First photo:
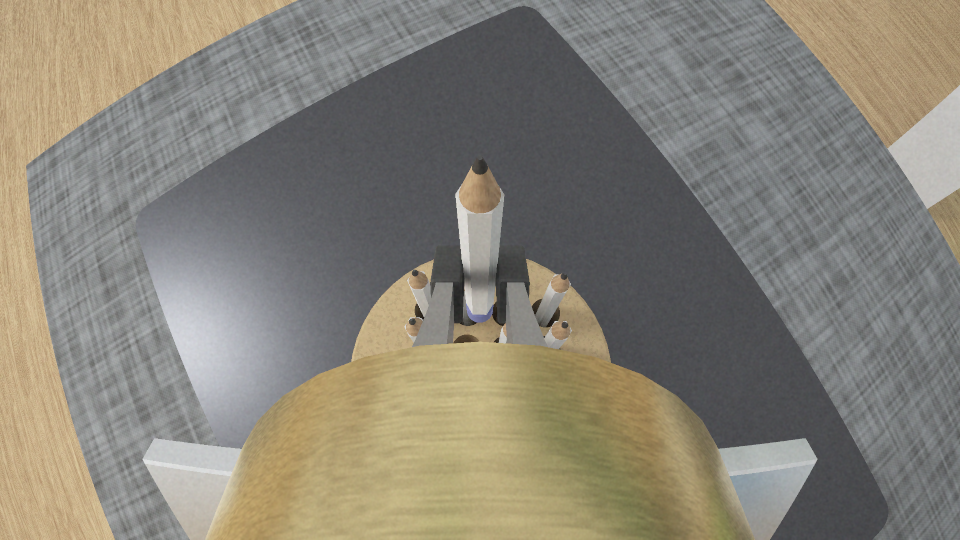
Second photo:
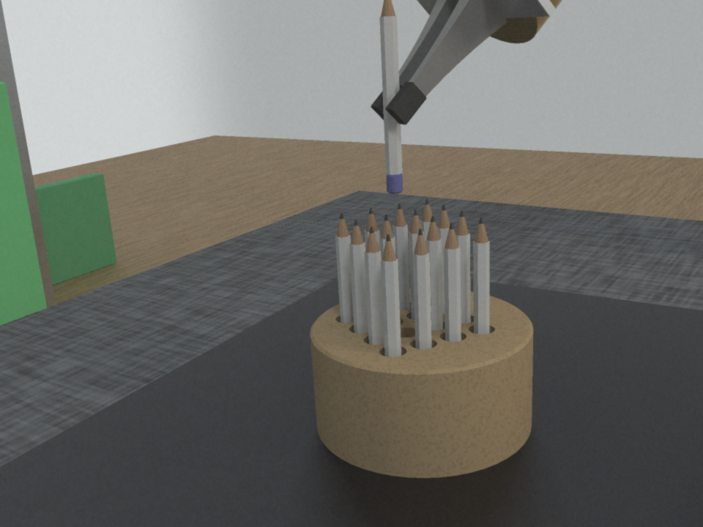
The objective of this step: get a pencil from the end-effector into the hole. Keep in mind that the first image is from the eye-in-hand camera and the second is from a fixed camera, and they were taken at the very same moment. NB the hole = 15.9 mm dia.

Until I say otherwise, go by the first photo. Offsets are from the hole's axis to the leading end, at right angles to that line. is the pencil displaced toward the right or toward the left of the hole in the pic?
toward the right
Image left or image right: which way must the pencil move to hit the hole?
Image left
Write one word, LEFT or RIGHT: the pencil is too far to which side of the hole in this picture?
RIGHT
